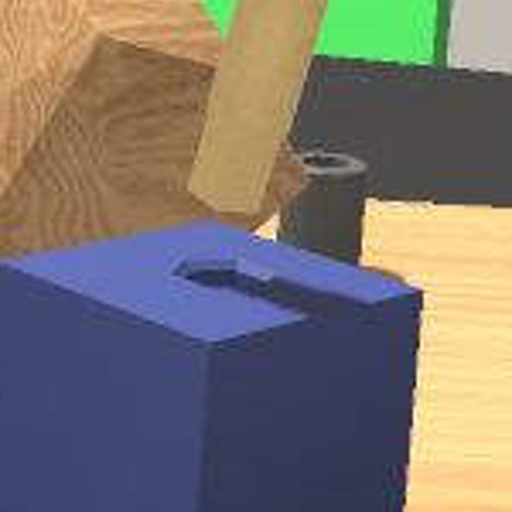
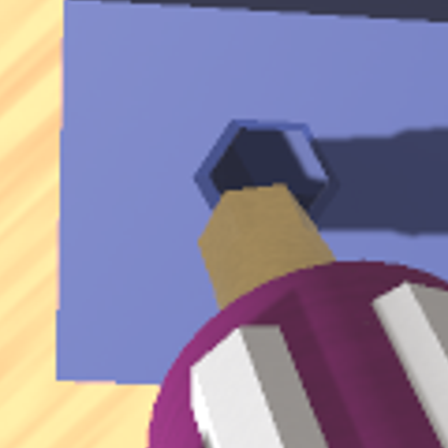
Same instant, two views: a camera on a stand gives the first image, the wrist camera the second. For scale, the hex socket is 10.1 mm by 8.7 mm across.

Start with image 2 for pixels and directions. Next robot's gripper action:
Tilt the grasped driver's back end 19° left and 6° up in the image, pivoting on its tip. Roll it 5° clockwise, as seen from its back end. Move the grasped driver 0.7 mm left and 1.6 mm up in the image. Then slide it straight in.
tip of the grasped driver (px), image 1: (225, 195)
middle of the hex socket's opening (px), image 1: (224, 273)
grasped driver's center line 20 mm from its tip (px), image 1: (271, 37)
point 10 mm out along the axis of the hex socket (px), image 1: (231, 185)
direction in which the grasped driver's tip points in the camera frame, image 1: [-0.25, 0.88, 0.41]
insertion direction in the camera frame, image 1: [-0.08, 0.99, 0.14]
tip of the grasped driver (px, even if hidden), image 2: (256, 231)
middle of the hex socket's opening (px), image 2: (267, 181)
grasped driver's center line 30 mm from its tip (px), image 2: (321, 389)
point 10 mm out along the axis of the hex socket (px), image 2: (244, 215)
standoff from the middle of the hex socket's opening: 9.2 mm
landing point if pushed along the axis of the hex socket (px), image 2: (276, 199)
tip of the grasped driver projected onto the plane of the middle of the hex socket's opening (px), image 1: (219, 277)
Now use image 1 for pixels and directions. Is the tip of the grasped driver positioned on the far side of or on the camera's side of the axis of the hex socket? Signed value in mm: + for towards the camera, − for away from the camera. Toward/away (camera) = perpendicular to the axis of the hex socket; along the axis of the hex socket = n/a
1.7
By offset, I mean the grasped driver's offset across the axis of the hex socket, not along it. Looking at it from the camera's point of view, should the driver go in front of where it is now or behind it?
behind
